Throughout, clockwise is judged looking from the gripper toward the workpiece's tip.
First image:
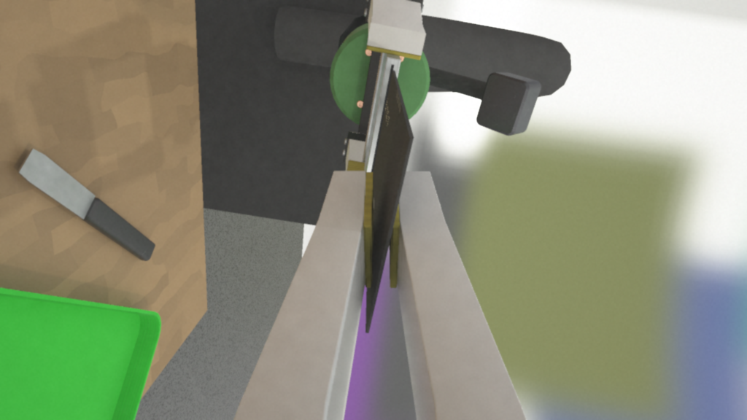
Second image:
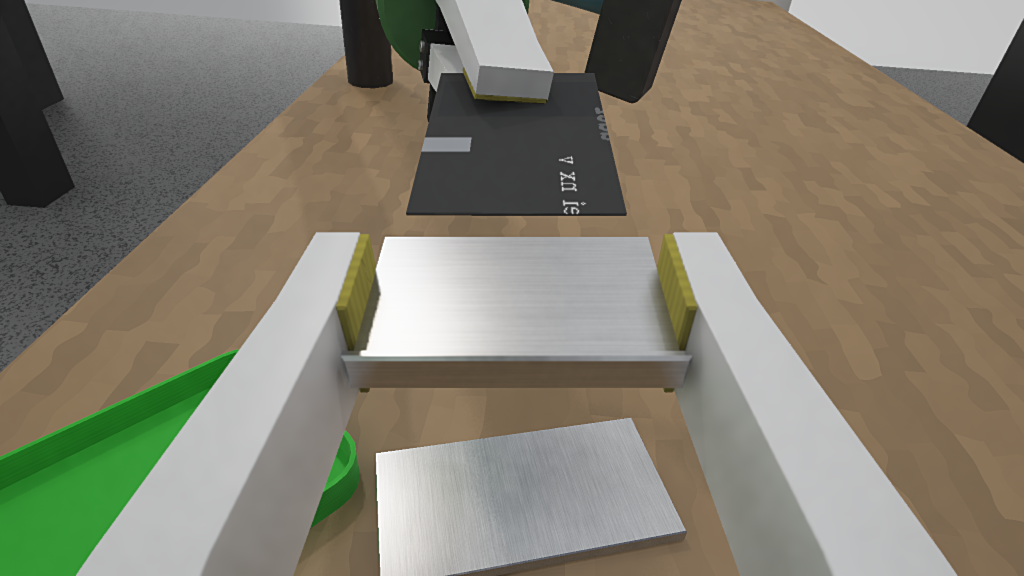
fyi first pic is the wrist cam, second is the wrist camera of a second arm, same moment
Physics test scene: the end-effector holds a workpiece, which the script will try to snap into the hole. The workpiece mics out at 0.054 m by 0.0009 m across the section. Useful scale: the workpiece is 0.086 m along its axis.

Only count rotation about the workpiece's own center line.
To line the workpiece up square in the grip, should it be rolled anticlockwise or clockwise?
anticlockwise
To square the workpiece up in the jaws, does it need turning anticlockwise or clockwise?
anticlockwise
